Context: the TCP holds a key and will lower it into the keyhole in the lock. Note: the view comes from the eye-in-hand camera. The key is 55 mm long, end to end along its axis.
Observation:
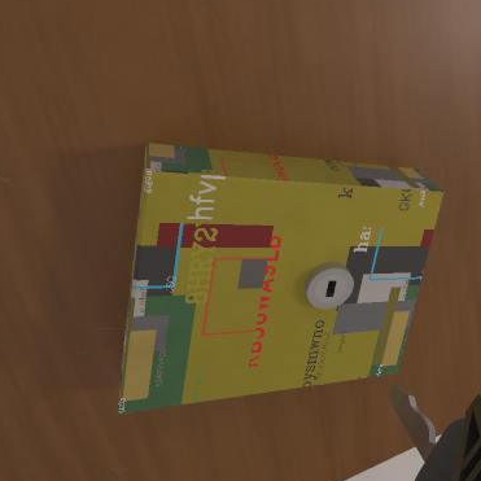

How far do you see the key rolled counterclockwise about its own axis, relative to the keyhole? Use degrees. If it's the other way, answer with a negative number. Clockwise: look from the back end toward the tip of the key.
-23

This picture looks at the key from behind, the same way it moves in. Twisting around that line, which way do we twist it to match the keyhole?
Counterclockwise.

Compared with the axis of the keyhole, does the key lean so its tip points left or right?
Left
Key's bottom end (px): x=394, y=386
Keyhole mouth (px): x=331, y=288
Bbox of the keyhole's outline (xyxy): [325, 280, 336, 297]
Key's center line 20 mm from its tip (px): x=423, y=434
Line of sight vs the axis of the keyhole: 36 degrees
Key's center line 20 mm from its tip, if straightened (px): x=422, y=437
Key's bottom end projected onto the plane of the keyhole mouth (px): x=338, y=283
